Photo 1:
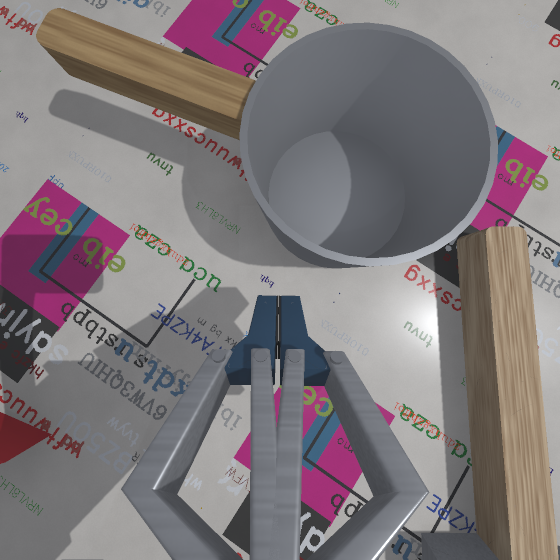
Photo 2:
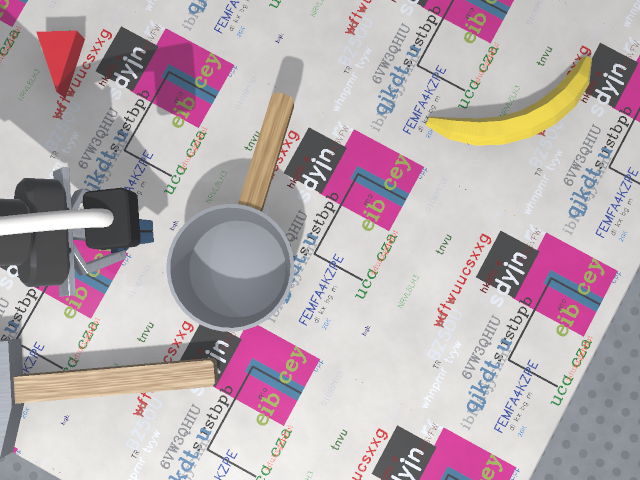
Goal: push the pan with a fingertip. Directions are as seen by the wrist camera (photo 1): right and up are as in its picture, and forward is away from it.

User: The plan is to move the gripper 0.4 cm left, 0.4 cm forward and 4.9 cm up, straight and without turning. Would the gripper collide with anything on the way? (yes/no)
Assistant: yes

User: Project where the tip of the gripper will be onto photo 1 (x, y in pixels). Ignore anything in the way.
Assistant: (271, 210)
